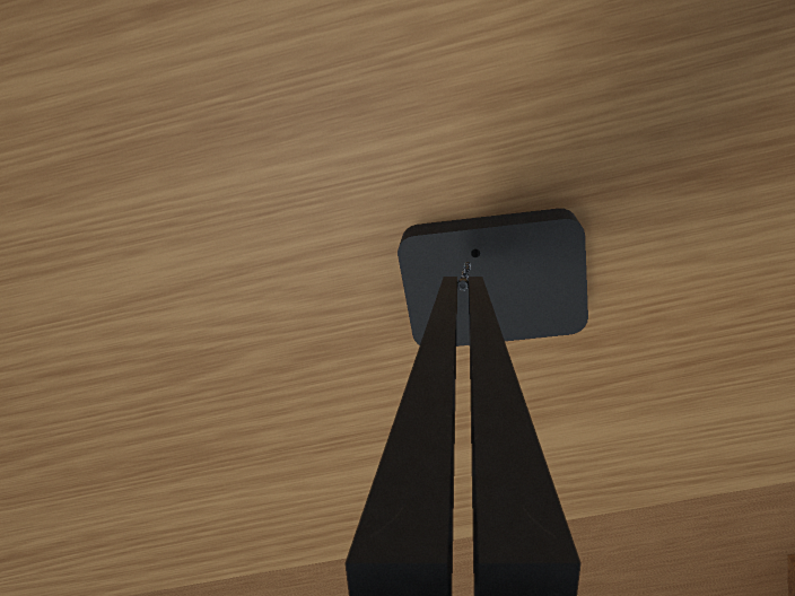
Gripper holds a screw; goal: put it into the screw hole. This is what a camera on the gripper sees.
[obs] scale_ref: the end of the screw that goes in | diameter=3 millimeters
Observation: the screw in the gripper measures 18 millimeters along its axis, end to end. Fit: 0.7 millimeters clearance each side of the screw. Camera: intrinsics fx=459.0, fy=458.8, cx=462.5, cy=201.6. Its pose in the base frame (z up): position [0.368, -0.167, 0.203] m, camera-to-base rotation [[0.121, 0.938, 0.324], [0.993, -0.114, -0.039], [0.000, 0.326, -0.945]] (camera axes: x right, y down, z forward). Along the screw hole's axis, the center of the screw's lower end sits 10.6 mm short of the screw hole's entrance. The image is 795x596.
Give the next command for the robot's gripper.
Swing the screw's tail end 6.5° to the right, pivoting on its leading end. Shift the screw 0.004 m to the right. Then slide it straight in.

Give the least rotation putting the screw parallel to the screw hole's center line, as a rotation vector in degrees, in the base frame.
[-6, 1, 0]

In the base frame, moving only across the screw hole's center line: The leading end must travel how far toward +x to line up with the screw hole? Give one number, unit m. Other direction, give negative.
0.000

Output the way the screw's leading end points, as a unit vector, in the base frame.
[0.02, 0.11, -0.99]
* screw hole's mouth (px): (475, 253)
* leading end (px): (467, 264)
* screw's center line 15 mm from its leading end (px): (463, 281)
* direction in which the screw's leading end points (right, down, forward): [0.11, -0.32, 0.94]
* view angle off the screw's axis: 27.1°
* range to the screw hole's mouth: 20.9 cm
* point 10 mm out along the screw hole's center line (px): (476, 263)
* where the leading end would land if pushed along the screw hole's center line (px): (467, 254)
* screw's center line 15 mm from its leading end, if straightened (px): (467, 282)
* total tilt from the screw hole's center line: 6.5°
